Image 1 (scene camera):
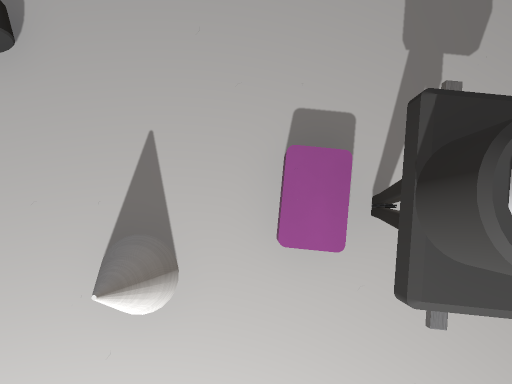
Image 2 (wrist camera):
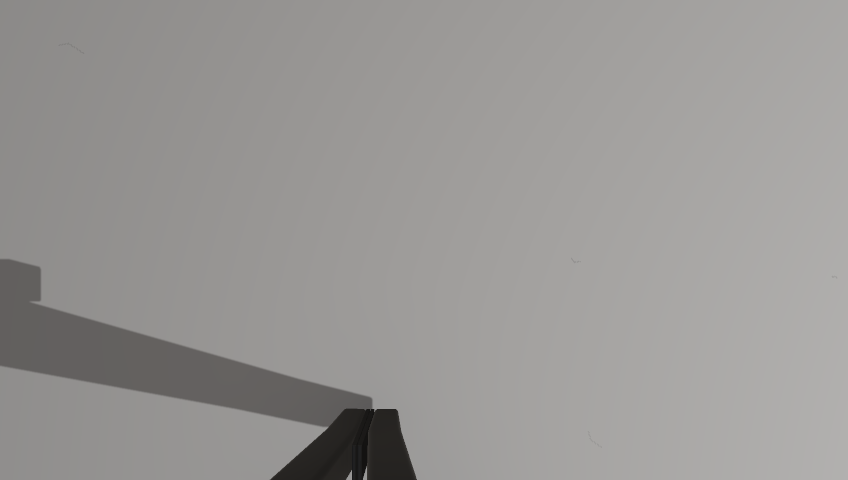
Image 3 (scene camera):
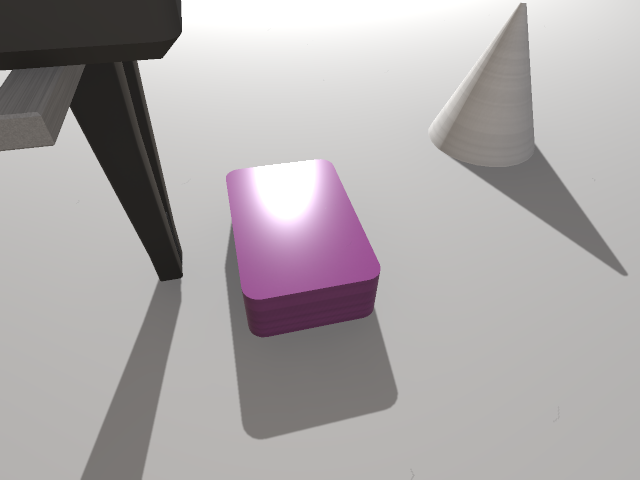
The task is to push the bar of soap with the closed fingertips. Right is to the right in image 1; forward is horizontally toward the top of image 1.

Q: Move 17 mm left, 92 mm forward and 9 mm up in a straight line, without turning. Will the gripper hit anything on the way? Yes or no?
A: No
